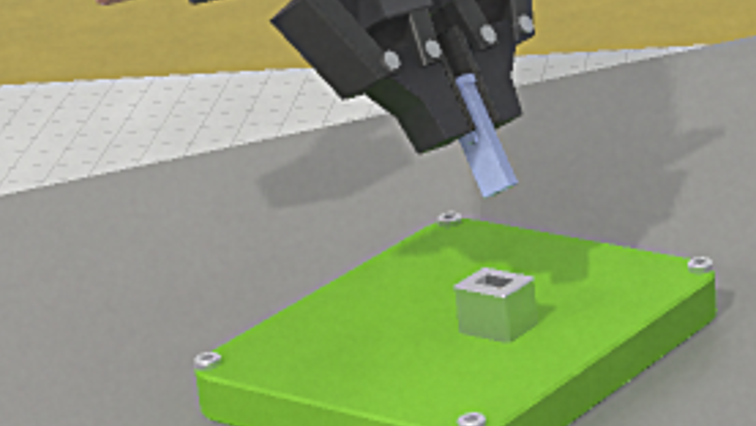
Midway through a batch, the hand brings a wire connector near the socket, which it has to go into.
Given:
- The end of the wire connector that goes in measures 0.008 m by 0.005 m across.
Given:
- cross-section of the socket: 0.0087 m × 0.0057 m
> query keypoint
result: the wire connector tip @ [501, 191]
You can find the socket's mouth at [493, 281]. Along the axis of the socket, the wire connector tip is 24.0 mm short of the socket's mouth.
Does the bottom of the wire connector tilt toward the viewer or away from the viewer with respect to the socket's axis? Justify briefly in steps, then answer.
If it were straight, the wire connector would be seen about 69° from end-on
It's seen about 94° from end-on
Its upper end leans 94 - 69 = 25° away from the viewer, so its bottom points toward the viewer
Answer: toward
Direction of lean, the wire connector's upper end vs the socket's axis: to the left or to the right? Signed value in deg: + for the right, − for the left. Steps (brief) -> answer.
Bottom at [501, 191]
10 mm back along its center line: [484, 153]
If it were straight, that would be at [497, 152]
The difference has a component of 12.7 px to the left
At about 4.14 px/mm, that's 12.7 / 4.14 = 3.1 mm
Its upper end leans asin(3.1 / 10) = 18° that way, so its bottom points to the right
Answer: -18
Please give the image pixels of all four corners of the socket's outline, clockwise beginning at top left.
[473, 282], [486, 274], [514, 279], [501, 288]
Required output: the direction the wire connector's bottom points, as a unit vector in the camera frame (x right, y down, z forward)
[0.41, 0.91, -0.11]
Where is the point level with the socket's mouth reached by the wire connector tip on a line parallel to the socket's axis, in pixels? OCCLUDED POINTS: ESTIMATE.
[510, 282]
